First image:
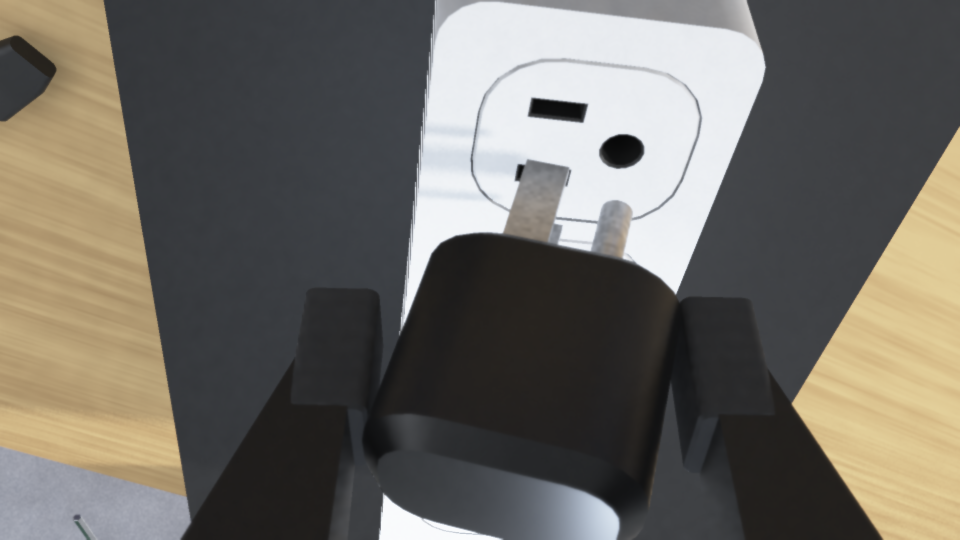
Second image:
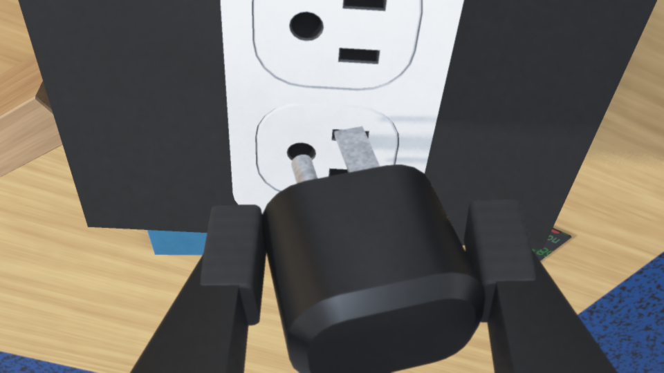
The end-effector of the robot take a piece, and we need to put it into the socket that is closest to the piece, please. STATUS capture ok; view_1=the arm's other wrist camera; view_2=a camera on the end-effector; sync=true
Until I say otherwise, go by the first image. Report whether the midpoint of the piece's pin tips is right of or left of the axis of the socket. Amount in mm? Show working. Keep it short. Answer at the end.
Tip at [579, 201], socket at [583, 147]
Gap along the axis ≈ 6.2 mm
Pushed straight in, it lands at [576, 173]
Its miss has a component of 8.8 px left
Scale that way ≈ 6.59 px/mm
Offset = 8.8 / 6.59 = 1.3 mm
So: 1.3 mm left
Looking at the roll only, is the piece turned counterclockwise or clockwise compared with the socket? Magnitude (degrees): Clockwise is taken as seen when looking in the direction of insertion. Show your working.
Across its tip, its midline runs from [525, 190] to [633, 211]
Matched to the socket, that would run from [526, 186] to [632, 215]
So it's rolled about 6° counterclockwise
So: 6° counterclockwise
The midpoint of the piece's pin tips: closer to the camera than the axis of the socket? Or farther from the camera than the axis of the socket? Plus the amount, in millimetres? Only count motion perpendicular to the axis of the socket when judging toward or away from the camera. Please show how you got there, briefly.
The first image: tip at [579, 201], socket at [583, 147]
The second image: tip at [326, 156], socket at [326, 154]
Let g be the gap along the axis, d the offset away from the first image's camera, and s the offset to the right in the first image
s ≈ -1.3 mm
In the first image it looks 7.9 mm out along the axis: 0.64 g + 0.77 d + 0.01 s = 7.9
In the second image it looks 0.5 mm out along the axis: 0.7 g - 0.7 d + 0.16 s = 0.5
Solving: g = 6.2 mm, d = 5.2 mm
So: 5.2 mm farther
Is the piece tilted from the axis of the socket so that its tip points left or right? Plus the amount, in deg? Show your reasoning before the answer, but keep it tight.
Tip at [579, 201]
50 mm back along its center line: [497, 497]
If it were straight, that would be at [602, 495]
The difference has a component of 105.6 px left
At about 8.48 px/mm, that's 105.6 / 8.48 = 12.5 mm
Its rear end leans asin(12.5 / 50) = 14° that way, so its tip points right
So: 14° right
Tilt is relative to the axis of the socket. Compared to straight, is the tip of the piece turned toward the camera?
Yes
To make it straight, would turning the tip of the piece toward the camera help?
No
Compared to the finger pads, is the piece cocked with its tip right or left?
right
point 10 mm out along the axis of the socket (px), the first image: [587, 192]
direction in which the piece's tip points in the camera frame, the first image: [0.26, -0.75, 0.61]
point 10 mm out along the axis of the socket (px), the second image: [325, 185]
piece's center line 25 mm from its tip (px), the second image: [354, 235]
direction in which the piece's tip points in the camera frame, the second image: [-0.22, -0.65, 0.73]
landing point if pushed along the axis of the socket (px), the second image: [327, 137]
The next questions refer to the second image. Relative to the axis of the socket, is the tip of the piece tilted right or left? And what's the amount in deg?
14° left
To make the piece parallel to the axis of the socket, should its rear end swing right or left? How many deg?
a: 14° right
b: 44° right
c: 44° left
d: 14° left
d
